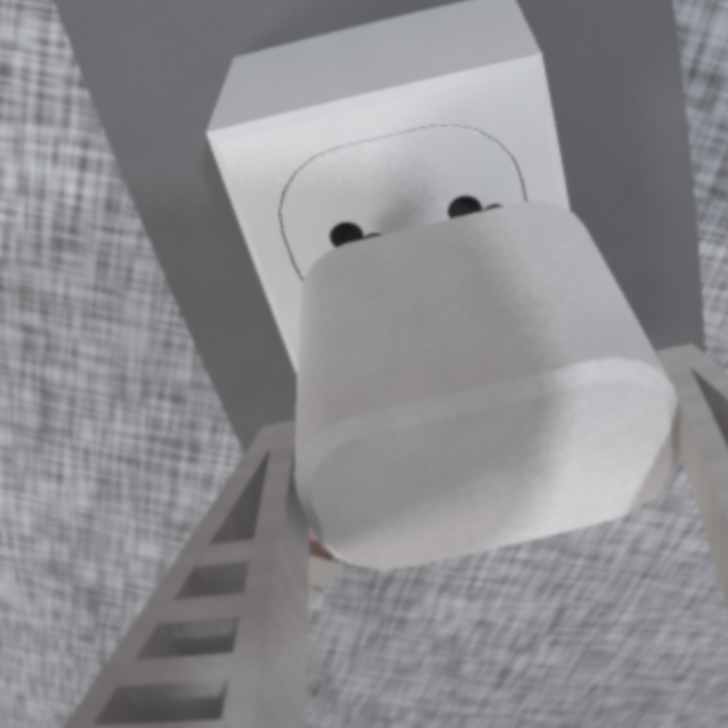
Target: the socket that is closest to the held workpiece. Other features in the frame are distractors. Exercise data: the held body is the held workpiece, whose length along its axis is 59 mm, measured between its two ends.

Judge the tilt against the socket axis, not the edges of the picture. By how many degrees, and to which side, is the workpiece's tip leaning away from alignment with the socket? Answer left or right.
3 degrees, left
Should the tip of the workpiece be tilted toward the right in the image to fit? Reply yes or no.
yes
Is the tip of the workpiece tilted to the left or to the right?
The tip is tilted to the left.
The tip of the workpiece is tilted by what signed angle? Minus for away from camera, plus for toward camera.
-4°
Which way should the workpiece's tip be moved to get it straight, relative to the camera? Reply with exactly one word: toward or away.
toward
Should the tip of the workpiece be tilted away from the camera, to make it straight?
No
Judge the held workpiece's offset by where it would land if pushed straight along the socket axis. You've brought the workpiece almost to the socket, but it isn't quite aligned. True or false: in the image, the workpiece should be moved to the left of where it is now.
True
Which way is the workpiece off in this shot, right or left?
It's off to the right.
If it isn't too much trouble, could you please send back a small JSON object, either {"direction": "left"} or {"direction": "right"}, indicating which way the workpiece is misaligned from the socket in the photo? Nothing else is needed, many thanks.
{"direction": "right"}
